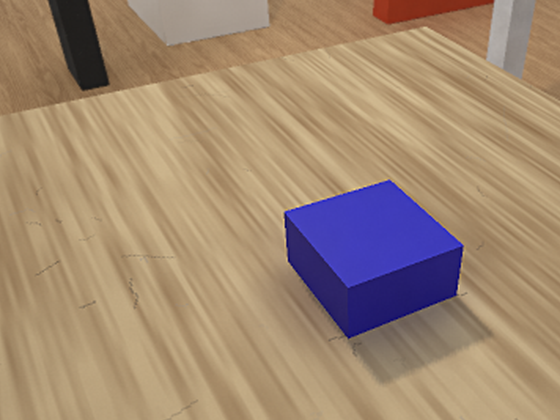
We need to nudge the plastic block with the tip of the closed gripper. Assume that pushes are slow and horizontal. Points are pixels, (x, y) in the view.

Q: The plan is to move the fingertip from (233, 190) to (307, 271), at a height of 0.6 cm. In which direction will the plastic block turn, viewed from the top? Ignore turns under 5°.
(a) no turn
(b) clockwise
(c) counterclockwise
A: c
